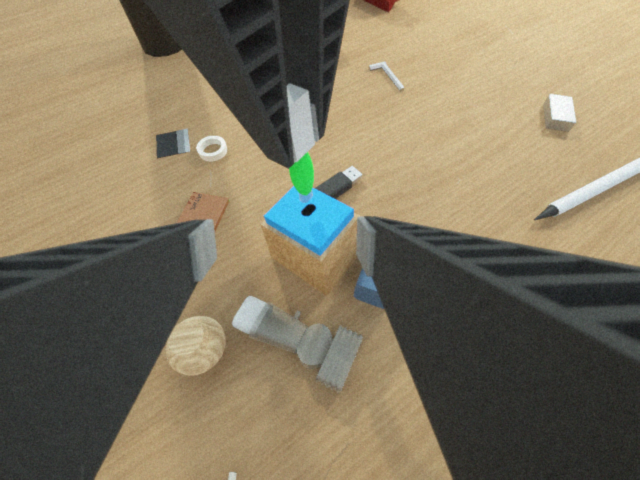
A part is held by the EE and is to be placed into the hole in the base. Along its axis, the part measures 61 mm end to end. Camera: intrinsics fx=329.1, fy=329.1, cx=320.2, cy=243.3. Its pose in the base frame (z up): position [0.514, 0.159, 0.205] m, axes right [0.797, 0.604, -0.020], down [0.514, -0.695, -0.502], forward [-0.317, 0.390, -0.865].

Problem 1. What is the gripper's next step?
It's lined up and straight, so guide it straight in.

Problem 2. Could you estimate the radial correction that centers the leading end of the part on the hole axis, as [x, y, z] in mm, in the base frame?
[0.0, -0.2, 0.0]

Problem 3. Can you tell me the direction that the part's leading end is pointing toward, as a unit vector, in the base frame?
[0.08, 0.00, -1.00]

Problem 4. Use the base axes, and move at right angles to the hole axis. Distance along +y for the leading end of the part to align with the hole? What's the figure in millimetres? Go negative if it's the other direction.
-0.2

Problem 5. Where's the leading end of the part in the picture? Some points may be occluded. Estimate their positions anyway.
(306, 197)

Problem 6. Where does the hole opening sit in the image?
(308, 210)

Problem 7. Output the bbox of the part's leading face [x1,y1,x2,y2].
[300, 192, 312, 203]

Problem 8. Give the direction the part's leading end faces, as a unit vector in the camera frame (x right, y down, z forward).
[0.09, 0.54, 0.84]

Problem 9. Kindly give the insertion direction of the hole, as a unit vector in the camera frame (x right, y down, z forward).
[0.09, 0.55, 0.83]

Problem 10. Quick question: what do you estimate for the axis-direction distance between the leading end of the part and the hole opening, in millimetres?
10.5

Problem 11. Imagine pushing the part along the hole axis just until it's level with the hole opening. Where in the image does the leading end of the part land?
(308, 209)

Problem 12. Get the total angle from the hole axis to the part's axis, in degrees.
0
